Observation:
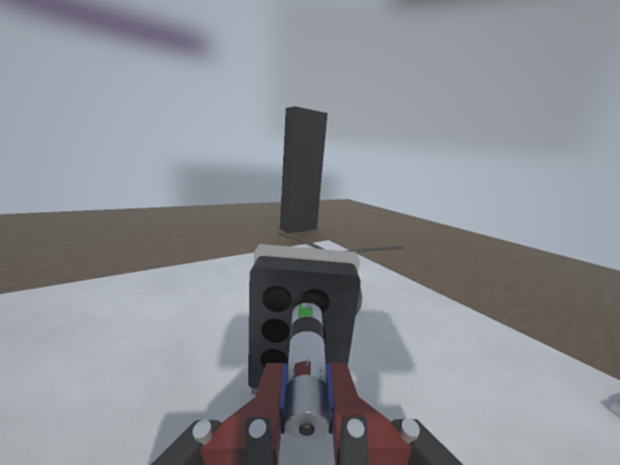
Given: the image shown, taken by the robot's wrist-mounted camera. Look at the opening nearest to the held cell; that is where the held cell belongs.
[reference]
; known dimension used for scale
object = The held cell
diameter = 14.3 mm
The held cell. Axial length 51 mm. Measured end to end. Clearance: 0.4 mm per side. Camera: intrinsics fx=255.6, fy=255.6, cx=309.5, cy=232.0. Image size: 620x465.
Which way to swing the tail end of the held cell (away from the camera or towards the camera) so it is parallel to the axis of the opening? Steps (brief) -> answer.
If it were straight, the held cell would be seen about 35° from end-on
It's seen about 42° from end-on
Its tail end leans 42 - 35 = 7° away from the camera, so its tip points towards the camera
Final answer: Towards
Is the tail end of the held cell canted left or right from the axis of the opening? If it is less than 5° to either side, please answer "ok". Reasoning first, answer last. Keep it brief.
Tip at (307,314)
50 mm back along its center line: (306,427)
If it were straight, that would be at (301,413)
The difference has a component of 5.8 px right
At about 3.27 px/mm, that's 5.8 / 3.27 = 1.8 mm
Its tail end leans asin(1.8 / 50) = 2° that way, so its tip points left
Final answer: ok
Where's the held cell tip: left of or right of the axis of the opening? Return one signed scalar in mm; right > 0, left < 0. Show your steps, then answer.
Tip at (307,314), opening at (314,302)
Gap along the axis ≈ 3.7 mm
Pushed straight in, it lands at (307,309)
Its miss has a component of 7.2 px left
Scale that way ≈ 2.0 px/mm
Offset = 7.2 / 2.0 = 3.6 mm
Final answer: -3.6
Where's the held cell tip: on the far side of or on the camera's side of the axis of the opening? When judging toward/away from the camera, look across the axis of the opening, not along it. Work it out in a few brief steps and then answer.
Tip at (307,314), opening at (314,302)
Gap along the axis ≈ 3.7 mm
Pushed straight in, it lands at (307,309)
Its miss has a component of 7.8 px away from the camera
Scale that way ≈ 1.74 px/mm
Offset = 7.8 / 1.74 = 4.5 mm
Final answer: Far side
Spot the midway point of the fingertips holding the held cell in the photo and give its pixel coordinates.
(306,376)
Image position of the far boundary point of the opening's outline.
(314,315)
